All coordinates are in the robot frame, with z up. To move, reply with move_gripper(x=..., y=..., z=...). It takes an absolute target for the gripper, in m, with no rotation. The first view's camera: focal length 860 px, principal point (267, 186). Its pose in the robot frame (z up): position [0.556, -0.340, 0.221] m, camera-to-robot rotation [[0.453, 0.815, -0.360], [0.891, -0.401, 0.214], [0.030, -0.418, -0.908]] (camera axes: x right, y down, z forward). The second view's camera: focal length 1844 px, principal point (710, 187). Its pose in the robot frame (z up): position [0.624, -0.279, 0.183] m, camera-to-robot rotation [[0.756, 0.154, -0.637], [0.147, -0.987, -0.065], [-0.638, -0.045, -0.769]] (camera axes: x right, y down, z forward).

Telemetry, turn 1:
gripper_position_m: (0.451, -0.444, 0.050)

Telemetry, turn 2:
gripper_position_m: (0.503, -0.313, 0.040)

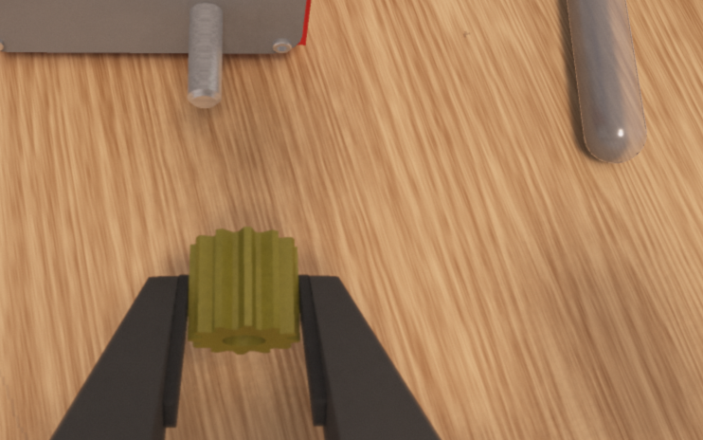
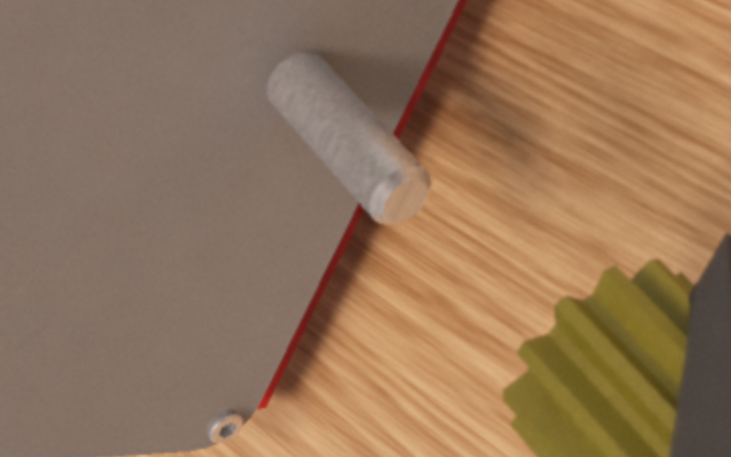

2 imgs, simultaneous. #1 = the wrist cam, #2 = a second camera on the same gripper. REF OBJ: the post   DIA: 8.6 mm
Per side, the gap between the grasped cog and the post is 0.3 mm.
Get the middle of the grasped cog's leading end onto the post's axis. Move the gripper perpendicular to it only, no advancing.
move_gripper(x=0.499, y=-0.322, z=0.033)
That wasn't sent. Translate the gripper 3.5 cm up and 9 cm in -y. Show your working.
Now at (0.503, -0.313, 0.040)
Move by (0.000, -0.090, 0.035)
x: 0.503 + 0.000 = 0.503
y: -0.313 - 0.090 = -0.403
z: 0.040 + 0.035 = 0.075
Answer: move_gripper(x=0.503, y=-0.403, z=0.075)
